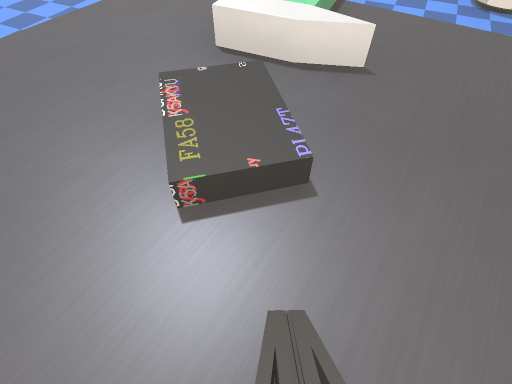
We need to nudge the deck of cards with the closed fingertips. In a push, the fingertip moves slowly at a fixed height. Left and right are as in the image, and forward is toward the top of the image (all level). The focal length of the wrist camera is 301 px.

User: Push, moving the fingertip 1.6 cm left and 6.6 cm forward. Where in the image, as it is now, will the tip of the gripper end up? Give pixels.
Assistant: (239, 166)

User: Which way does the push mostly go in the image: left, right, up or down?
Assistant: up

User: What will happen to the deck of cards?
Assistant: It slides along with almost no turn.

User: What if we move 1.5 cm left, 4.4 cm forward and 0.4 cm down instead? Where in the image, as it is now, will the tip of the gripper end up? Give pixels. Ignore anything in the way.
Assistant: (241, 211)
